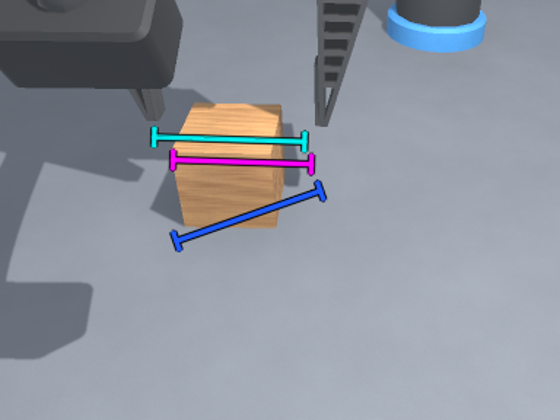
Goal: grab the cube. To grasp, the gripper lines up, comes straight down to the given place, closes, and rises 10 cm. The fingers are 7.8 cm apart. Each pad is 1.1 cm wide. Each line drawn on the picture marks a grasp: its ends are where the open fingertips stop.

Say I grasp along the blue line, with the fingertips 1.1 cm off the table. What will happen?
It slips out of the fingers as they lift.
